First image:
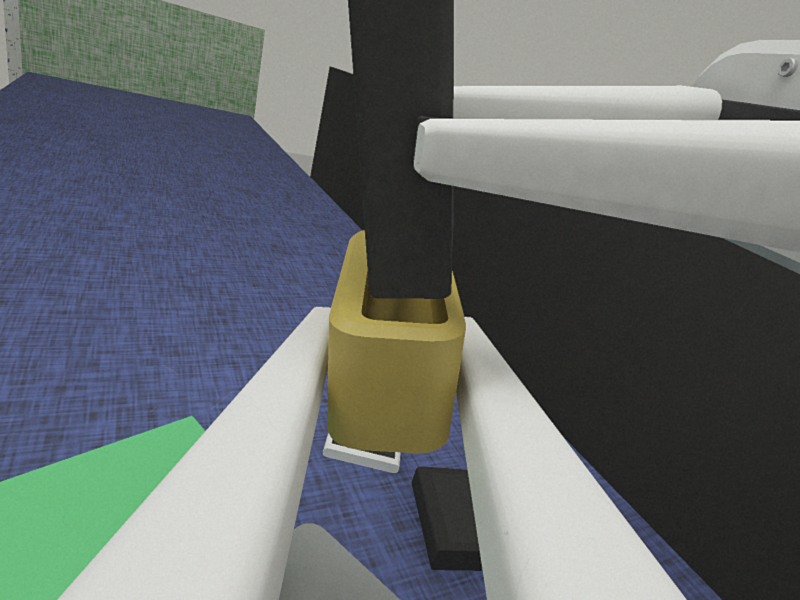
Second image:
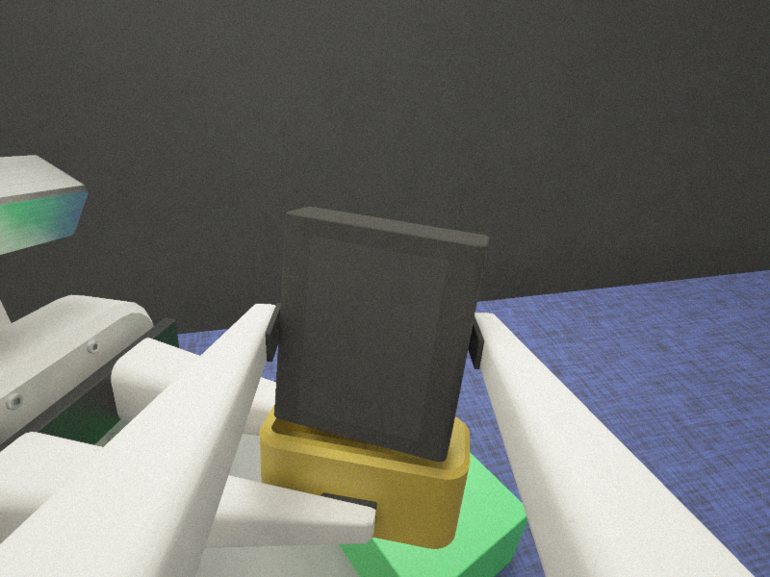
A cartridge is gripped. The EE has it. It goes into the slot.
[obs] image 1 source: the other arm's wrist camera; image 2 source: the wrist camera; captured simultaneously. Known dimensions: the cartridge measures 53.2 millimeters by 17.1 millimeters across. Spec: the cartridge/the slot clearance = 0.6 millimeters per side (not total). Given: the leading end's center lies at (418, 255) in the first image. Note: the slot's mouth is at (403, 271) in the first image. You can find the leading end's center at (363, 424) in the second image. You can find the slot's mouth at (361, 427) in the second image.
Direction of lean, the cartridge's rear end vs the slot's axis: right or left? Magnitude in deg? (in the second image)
2 degrees right

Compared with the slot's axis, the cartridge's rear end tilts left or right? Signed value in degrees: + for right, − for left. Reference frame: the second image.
2

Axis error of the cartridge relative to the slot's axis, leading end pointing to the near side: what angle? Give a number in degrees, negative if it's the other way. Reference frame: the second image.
7

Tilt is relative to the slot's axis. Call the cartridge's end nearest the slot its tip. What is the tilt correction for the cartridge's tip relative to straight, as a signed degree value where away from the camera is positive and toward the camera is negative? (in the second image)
+7°
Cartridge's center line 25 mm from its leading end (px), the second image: (372, 350)
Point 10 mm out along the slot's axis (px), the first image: (407, 233)
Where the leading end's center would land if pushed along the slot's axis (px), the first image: (416, 270)
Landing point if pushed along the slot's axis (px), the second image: (362, 435)
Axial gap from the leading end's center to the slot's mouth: 4.2 mm

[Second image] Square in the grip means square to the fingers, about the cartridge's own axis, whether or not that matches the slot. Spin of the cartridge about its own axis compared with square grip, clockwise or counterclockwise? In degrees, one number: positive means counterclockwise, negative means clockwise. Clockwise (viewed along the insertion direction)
-17
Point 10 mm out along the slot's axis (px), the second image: (363, 401)

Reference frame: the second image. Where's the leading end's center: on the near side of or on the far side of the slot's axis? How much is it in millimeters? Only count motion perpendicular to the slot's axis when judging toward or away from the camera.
3.5 mm to the near side

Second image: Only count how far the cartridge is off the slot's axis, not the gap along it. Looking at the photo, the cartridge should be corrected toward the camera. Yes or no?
No

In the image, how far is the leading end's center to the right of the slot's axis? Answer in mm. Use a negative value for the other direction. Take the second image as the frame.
0.4

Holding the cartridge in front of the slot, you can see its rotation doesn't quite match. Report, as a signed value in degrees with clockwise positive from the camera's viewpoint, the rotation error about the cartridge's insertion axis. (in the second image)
+6 degrees

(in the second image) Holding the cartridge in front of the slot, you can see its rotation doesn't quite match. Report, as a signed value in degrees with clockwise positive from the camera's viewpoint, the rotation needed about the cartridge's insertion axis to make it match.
-6 degrees
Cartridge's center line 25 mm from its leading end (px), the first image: (415, 152)
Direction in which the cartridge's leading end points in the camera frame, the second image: [-0.12, 0.95, 0.30]

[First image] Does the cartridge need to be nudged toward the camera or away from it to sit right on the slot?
Toward it

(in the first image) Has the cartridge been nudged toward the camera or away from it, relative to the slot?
Away from it
